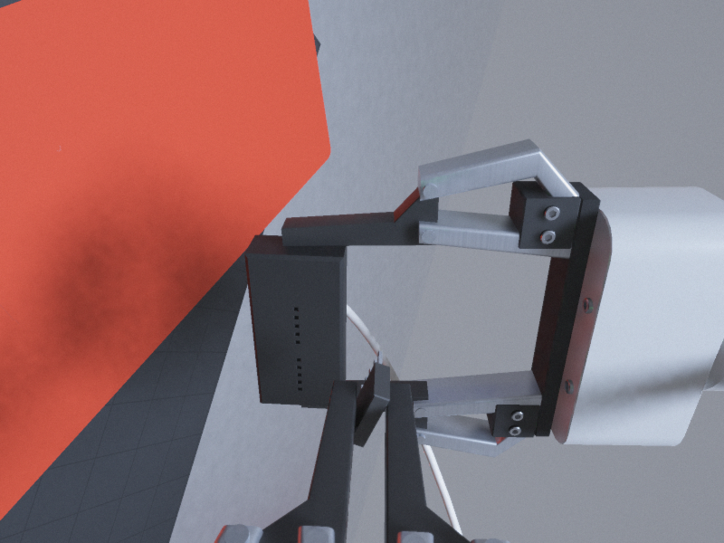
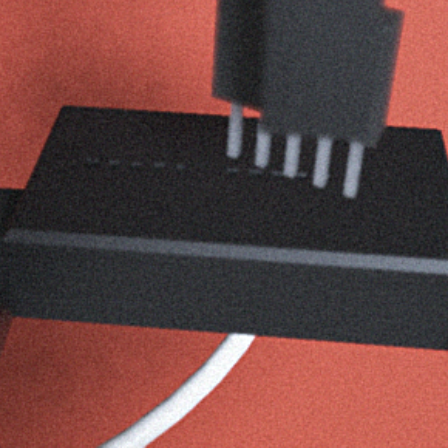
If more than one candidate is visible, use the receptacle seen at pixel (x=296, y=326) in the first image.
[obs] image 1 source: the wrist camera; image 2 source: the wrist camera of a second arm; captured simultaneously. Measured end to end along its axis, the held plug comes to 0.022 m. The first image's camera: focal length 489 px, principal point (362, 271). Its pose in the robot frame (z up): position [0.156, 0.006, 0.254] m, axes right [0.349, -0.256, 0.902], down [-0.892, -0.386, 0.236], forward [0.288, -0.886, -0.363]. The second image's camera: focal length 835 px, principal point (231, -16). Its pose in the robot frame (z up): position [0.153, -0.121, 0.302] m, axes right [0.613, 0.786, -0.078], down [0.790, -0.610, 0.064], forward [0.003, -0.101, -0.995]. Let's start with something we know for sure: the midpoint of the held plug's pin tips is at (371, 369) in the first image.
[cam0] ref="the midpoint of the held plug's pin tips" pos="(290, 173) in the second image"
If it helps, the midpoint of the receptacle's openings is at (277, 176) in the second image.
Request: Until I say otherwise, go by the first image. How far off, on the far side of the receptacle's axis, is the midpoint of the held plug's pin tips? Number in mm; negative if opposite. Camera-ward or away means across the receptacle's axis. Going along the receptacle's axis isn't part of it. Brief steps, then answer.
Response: The first image: leading end at (371, 369), receptacle at (296, 326)
The second image: leading end at (290, 173), receptacle at (277, 176)
Let g be the gap along the axis, d the offset away from the first image's camera, and s the offset to the right in the first image
s ≈ 26.3 mm
In the first image it looks 6.8 mm out along the axis: 0.59 g + 0.8 d - 0.1 s = 6.8
In the second image it looks 1.4 mm across the axis (right is positive): -0.99 d - 0.13 s = 1.4
Solving: g = 22.6 mm, d = -4.9 mm
=> -4.9

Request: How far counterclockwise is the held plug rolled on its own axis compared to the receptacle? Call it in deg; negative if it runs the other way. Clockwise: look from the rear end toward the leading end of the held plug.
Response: -21

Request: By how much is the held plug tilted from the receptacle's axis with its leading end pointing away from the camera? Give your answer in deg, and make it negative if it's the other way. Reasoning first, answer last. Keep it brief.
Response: If it were straight, the held plug would be seen about 40° from end-on
It's seen about 38° from end-on
Its rear end leans 40 - 38 = 2° toward the camera, so its leading end points away from the camera
=> 2

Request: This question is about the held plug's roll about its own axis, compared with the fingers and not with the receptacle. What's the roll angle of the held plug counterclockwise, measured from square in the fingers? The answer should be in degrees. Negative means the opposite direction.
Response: -21

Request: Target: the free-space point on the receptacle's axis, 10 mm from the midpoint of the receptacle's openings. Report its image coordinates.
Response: (291, 343)

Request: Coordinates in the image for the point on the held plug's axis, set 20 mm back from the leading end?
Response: (368, 416)

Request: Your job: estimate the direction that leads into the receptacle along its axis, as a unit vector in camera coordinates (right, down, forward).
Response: [0.05, -0.48, 0.88]

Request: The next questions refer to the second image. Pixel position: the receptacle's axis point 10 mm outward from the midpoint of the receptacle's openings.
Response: (280, 122)

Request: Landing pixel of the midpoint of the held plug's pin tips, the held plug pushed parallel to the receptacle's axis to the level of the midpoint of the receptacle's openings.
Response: (281, 316)

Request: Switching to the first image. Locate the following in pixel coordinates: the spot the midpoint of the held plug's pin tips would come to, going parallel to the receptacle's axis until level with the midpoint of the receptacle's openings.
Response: (373, 327)
